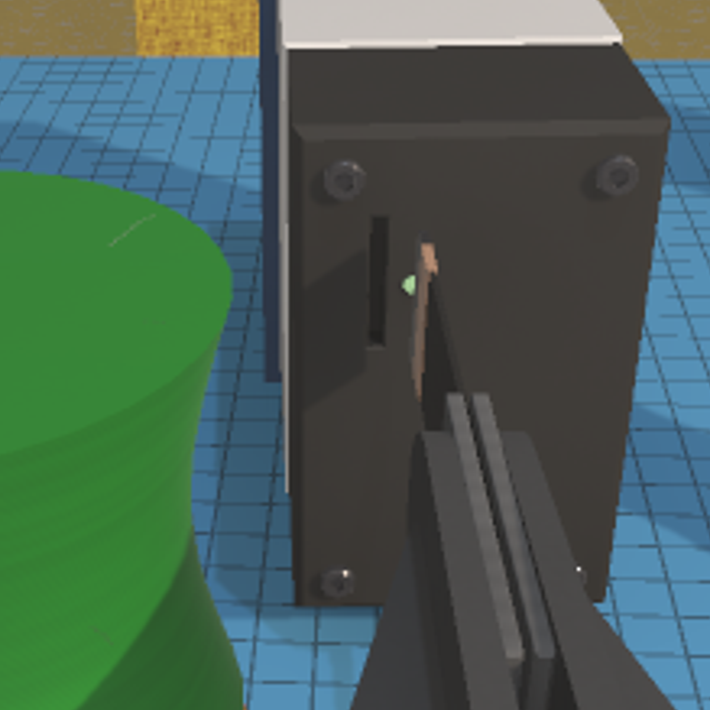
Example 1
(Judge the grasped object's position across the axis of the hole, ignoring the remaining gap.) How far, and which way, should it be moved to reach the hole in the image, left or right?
4 mm left
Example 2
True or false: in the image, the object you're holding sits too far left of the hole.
False
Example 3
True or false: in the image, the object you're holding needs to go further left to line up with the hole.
True
